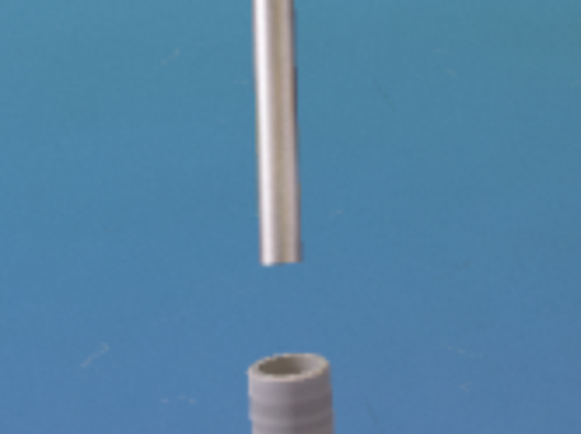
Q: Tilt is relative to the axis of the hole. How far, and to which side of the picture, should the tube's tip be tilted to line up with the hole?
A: 3° to the right

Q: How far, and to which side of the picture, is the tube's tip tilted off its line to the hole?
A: 3° to the left

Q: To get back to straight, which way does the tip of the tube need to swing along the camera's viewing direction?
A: Away from the camera

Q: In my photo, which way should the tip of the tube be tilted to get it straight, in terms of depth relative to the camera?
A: Away from the camera
